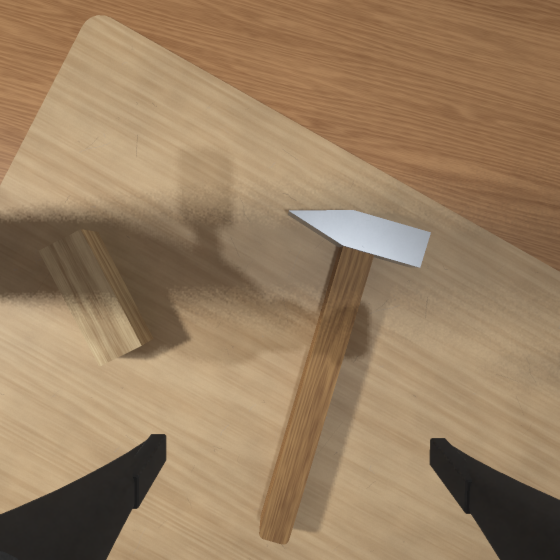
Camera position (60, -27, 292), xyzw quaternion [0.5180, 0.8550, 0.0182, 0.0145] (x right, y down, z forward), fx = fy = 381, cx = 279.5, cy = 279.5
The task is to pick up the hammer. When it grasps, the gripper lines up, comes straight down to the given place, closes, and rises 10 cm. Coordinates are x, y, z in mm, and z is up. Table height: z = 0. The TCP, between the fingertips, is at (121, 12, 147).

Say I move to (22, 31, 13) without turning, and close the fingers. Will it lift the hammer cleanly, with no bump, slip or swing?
Yes

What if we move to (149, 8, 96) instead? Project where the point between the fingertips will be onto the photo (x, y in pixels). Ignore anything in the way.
(262, 444)

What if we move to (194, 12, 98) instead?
(229, 524)

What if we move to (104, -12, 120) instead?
(267, 364)

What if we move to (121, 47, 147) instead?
(377, 490)
